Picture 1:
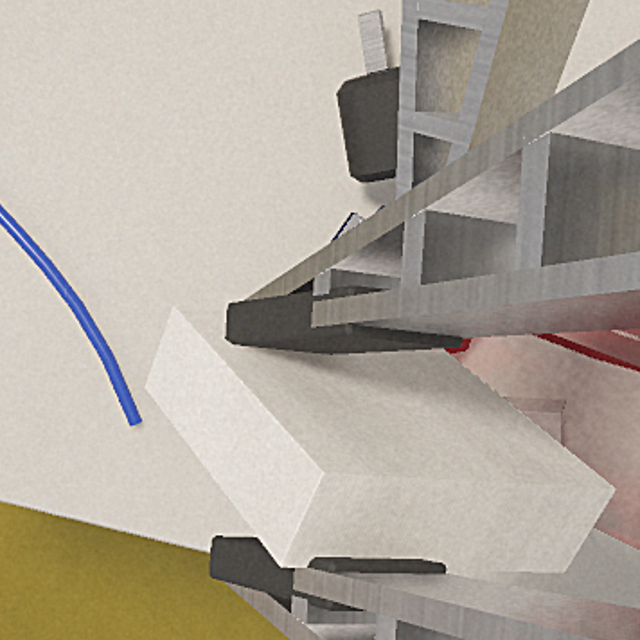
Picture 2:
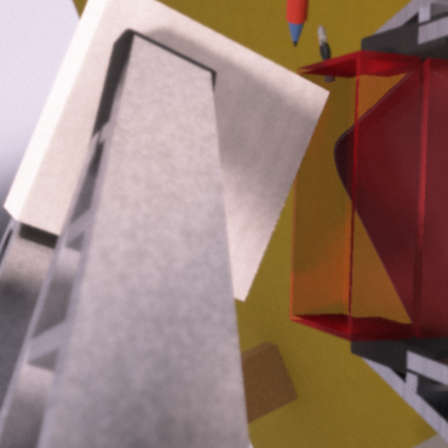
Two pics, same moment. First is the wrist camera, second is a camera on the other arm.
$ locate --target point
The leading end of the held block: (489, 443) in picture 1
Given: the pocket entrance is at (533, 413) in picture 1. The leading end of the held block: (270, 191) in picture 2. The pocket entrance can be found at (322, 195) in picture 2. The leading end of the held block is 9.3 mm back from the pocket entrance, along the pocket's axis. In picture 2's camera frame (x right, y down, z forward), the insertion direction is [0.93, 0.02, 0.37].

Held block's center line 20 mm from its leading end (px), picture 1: (376, 435)
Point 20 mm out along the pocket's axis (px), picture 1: (458, 434)
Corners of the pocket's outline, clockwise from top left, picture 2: (300, 73), (356, 57), (347, 333), (292, 314)
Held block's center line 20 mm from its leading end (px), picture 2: (182, 152)
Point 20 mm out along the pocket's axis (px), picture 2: (226, 192)
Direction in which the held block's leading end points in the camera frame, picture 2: [0.84, 0.35, 0.42]
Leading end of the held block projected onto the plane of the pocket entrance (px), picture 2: (313, 193)
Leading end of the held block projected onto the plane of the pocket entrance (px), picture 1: (523, 433)
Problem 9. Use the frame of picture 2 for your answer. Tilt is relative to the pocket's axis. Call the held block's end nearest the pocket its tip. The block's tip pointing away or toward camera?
away
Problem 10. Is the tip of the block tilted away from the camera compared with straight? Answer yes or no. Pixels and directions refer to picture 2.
yes
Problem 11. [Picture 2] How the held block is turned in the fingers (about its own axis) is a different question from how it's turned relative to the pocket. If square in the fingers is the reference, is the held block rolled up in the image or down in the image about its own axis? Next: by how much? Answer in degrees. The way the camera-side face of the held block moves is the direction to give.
31 degrees down
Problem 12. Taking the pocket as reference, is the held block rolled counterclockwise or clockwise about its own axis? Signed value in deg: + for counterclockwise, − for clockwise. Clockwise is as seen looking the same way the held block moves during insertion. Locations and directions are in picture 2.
-7
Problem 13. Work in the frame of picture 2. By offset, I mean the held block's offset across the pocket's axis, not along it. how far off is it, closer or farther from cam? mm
farther, 3 mm
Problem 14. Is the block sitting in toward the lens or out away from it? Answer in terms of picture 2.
out
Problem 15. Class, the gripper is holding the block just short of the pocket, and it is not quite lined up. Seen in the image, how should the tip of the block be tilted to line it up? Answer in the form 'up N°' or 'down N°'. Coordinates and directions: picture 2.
up 19°
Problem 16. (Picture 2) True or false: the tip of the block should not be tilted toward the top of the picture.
False
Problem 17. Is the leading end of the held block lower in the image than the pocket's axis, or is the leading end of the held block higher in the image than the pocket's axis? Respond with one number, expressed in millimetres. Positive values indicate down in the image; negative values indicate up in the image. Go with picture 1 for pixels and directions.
2
